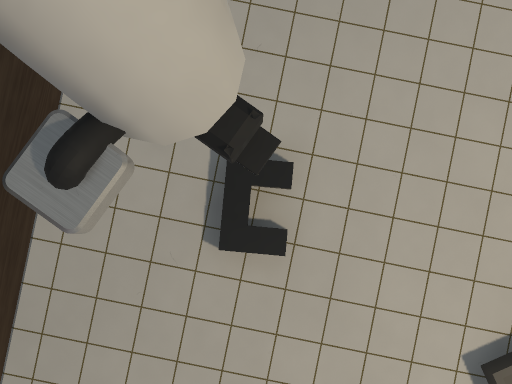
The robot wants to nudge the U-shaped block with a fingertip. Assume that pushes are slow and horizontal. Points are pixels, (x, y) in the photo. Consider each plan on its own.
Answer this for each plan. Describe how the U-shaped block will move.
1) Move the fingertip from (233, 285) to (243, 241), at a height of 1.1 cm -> It slides along with almost no turn.
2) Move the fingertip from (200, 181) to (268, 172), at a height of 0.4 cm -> It slides, and turns clockwise by about 45° (seen from above).
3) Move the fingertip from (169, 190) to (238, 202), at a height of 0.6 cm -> It slides along with almost no turn.
